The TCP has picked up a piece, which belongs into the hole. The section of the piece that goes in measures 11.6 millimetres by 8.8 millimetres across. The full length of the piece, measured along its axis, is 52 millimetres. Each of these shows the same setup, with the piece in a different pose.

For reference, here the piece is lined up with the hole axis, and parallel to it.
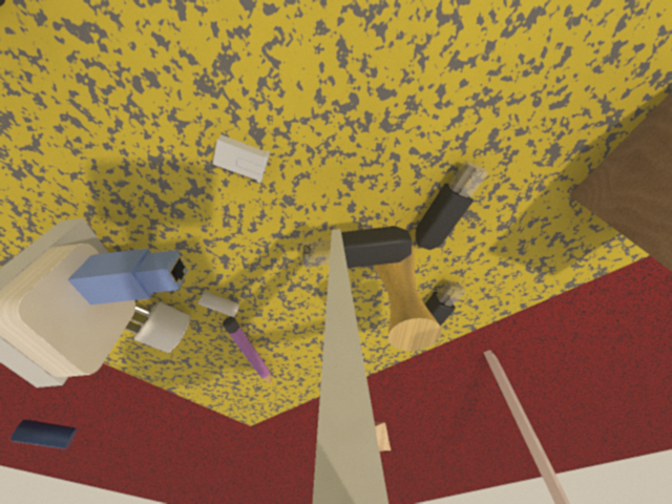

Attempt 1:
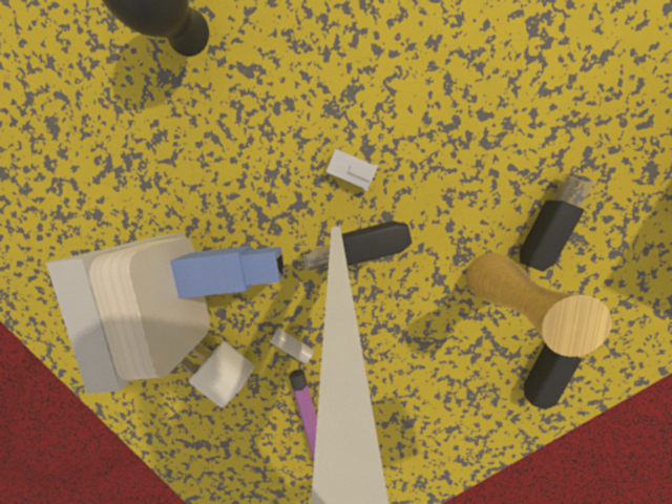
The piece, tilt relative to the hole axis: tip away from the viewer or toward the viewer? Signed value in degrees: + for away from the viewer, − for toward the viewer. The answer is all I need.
1

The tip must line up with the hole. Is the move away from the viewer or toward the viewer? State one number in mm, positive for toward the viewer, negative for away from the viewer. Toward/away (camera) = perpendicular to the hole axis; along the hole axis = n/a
5

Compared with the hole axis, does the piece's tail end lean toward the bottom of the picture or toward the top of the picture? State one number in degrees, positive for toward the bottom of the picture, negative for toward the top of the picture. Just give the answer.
-8

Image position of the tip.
x=305, y=259

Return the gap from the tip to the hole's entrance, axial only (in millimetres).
12 mm

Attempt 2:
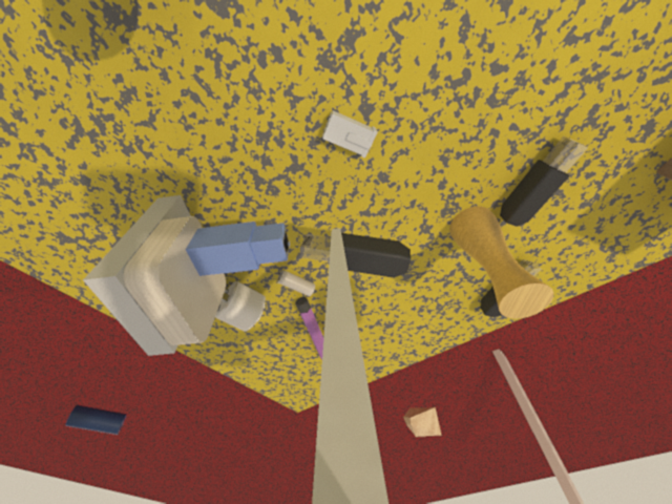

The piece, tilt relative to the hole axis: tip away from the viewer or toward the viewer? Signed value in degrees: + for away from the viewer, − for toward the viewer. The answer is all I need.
3

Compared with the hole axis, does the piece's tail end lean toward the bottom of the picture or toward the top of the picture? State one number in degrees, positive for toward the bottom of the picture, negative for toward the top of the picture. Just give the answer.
15

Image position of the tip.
x=303, y=245

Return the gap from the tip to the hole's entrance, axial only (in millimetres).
11 mm

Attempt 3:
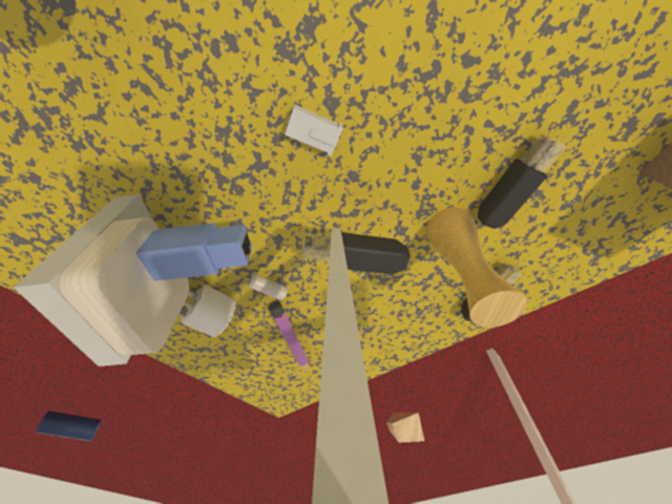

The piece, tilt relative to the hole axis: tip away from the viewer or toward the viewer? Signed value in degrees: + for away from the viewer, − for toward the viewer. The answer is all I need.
-10

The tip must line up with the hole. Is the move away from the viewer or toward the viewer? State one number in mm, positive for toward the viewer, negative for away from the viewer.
-2

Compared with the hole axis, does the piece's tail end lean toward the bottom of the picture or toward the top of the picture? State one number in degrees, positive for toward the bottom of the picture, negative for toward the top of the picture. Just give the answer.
13

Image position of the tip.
x=303, y=246

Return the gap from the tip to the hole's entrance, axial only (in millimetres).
29 mm

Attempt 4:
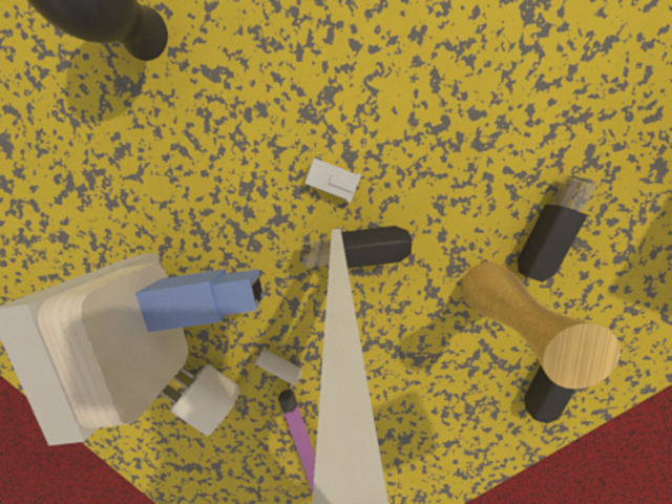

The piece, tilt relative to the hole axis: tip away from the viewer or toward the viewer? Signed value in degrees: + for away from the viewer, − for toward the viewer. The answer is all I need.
0

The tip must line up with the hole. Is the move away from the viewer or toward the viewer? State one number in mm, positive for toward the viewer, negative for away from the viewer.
18

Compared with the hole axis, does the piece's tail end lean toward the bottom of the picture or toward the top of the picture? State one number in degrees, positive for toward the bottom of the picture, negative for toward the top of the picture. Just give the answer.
2

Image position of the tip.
x=303, y=254

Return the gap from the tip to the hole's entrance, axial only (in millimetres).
20 mm

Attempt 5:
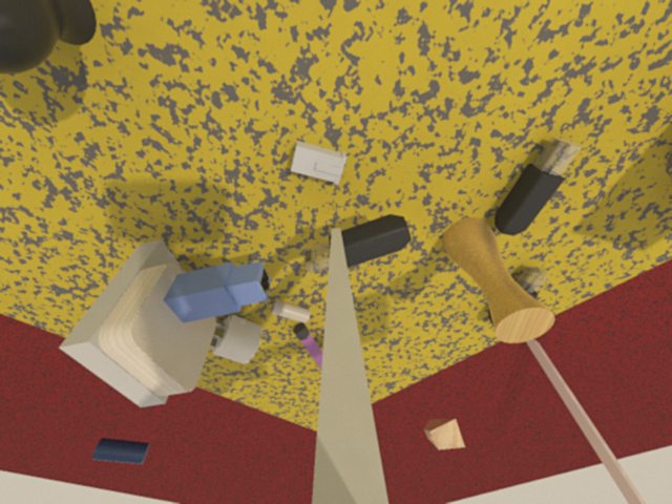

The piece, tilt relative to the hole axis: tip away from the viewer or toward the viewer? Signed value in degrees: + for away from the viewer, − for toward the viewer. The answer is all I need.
4

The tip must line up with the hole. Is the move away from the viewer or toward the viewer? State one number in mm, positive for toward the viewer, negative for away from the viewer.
0

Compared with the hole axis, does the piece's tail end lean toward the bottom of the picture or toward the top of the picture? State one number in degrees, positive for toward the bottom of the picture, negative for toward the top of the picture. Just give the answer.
-6

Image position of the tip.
x=306, y=261

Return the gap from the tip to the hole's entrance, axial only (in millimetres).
24 mm

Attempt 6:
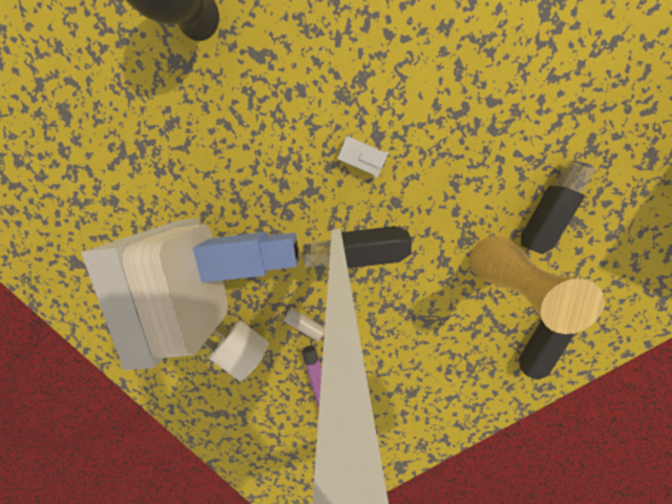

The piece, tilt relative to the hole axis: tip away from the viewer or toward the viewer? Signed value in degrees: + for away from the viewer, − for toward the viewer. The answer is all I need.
-1

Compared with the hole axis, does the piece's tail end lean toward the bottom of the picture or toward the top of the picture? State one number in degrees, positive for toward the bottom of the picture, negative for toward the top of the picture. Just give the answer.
0

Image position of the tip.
x=303, y=254

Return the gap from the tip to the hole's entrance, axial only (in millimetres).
4 mm
